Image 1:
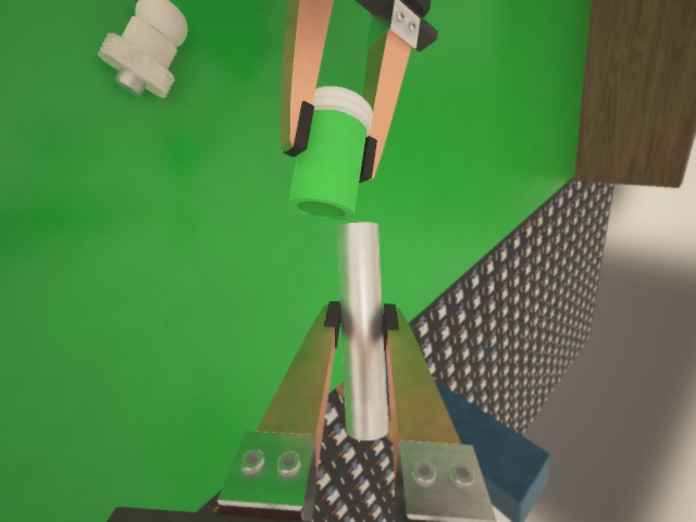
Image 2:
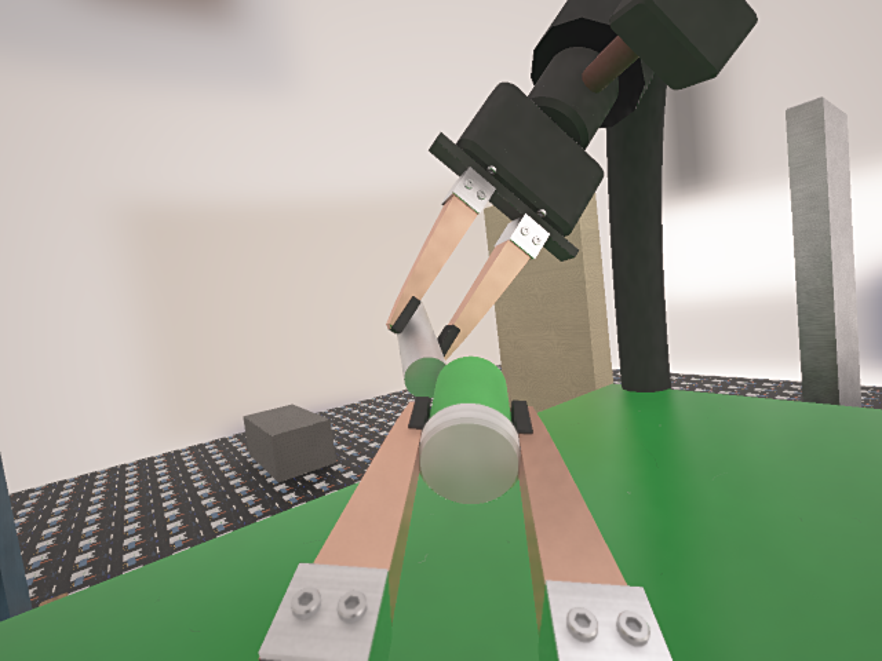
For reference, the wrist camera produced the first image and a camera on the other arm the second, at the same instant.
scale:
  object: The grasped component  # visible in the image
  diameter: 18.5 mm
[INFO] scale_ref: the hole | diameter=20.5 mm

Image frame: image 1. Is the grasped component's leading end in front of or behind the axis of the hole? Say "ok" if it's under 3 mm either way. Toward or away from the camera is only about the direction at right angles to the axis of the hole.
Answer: behind

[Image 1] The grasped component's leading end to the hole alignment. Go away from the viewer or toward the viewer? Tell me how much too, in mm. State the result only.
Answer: 7.0 mm toward

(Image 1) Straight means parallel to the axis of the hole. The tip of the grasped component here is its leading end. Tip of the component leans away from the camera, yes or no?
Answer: No

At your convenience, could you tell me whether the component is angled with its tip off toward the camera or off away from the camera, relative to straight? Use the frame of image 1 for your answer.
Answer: Toward

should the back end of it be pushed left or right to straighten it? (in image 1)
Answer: left

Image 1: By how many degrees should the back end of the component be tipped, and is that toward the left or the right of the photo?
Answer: 11.7°, toward the left.
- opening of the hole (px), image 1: (321, 209)
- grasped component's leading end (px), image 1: (357, 225)
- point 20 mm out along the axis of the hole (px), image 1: (313, 256)
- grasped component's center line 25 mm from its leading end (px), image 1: (360, 281)
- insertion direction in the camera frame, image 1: [0.15, -0.98, 0.14]
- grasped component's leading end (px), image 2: (427, 378)
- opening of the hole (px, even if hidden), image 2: (471, 388)
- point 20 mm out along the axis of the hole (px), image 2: (471, 366)
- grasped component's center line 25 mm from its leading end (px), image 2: (420, 353)
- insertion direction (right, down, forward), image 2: [-0.08, 0.35, -0.93]
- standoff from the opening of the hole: 2.3 mm
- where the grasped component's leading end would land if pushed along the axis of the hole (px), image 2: (426, 380)
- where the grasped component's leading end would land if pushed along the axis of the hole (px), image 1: (357, 220)
